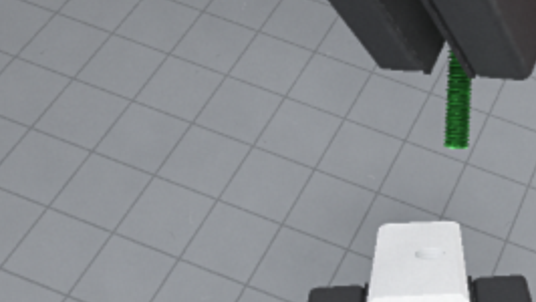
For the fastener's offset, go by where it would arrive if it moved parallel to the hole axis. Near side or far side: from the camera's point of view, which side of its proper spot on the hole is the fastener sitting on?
Far side

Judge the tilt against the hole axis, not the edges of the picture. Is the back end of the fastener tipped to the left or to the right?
right

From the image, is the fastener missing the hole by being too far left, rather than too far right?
No

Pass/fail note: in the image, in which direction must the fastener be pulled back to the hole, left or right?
Left
